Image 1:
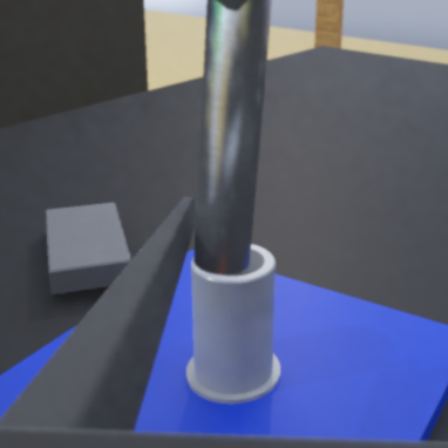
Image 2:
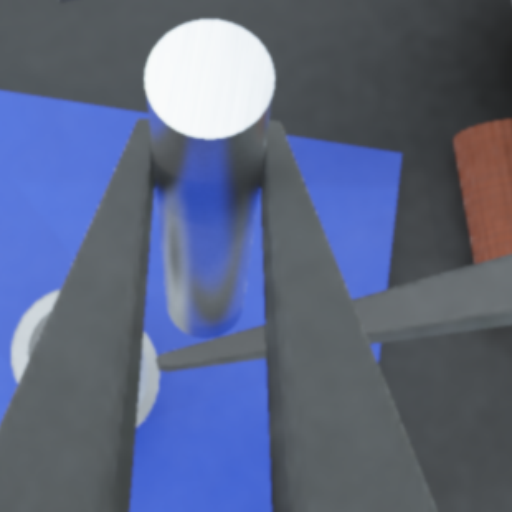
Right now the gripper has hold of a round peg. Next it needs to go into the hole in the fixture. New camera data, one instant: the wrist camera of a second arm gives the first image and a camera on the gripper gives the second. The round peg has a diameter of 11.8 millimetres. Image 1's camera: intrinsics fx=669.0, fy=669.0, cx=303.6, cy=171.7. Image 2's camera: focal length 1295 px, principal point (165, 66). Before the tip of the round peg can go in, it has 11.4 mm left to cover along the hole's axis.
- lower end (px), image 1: (221, 260)
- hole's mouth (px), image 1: (233, 260)
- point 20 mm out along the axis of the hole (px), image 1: (233, 185)
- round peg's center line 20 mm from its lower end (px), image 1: (227, 173)
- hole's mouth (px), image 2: (76, 351)
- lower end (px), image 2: (205, 299)
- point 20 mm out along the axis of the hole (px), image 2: (64, 332)
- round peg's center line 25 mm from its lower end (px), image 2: (206, 254)
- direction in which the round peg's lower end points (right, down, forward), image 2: [0.02, 0.41, 0.91]
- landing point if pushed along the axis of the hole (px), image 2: (204, 311)
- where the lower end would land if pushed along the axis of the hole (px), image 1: (222, 307)
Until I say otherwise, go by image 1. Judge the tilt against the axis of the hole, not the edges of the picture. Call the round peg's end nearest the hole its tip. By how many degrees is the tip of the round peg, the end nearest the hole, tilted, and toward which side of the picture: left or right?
4° to the left
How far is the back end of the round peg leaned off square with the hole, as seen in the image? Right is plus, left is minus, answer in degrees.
4°
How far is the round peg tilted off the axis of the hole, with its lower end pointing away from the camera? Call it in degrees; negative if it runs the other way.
1
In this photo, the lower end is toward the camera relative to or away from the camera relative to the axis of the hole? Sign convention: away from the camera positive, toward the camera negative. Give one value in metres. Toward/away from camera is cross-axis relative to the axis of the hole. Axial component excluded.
-0.021
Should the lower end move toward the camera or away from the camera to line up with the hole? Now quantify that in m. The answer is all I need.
away, 0.021 m
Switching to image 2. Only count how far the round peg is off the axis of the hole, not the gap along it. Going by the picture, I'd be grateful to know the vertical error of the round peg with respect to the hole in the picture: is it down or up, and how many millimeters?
Up, 6 mm
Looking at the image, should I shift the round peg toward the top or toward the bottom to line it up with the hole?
Shift it toward the bottom of the image.
